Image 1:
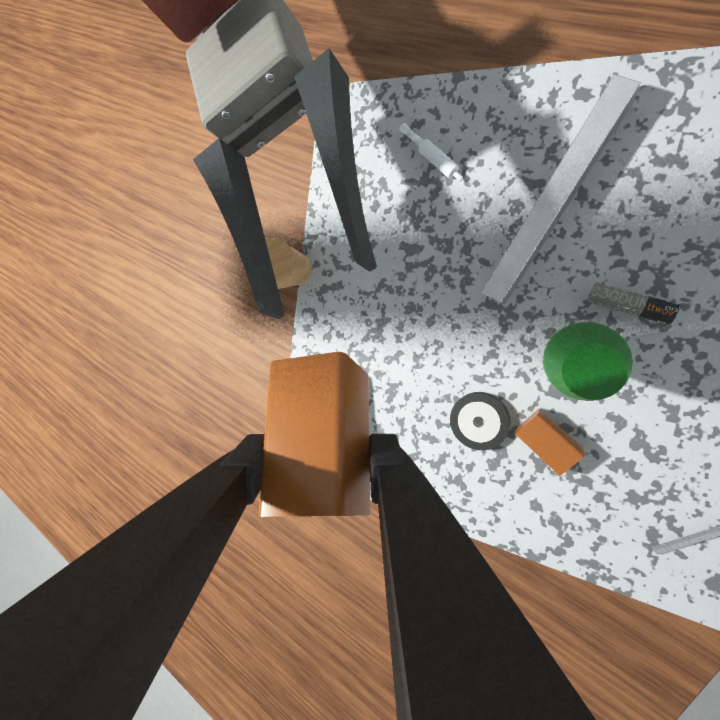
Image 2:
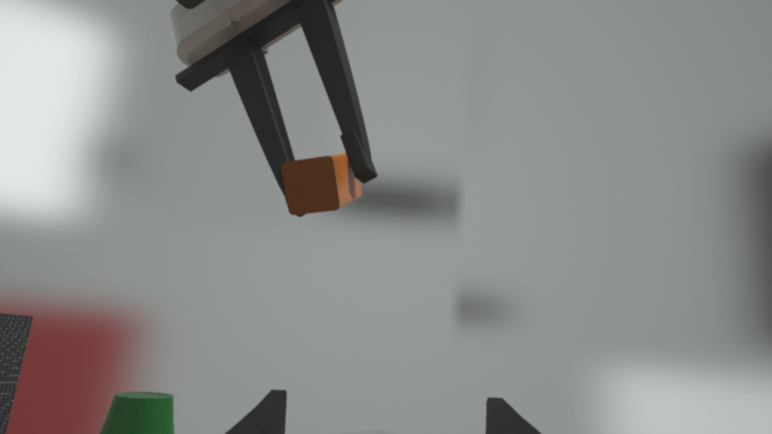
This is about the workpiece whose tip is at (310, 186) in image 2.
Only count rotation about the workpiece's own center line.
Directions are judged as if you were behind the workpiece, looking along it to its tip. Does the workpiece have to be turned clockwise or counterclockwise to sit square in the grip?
Clockwise
